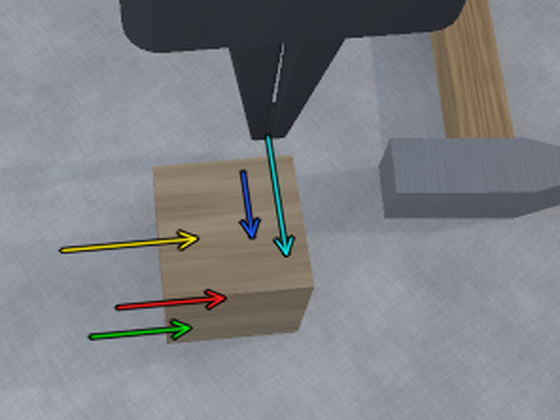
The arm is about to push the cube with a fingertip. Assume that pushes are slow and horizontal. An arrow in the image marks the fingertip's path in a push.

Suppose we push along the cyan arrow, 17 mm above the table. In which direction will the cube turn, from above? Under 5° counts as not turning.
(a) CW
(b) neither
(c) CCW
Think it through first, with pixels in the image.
The push goes from (267, 136) to (286, 254).
In the image, it goes mostly down.
The center of mass is at (227, 252). Projected to the push's height, it's at (226, 263).
The push's line passes right of the center of mass.
Pushing down, right of the center of mass, turns it clockwise.
Answer: a
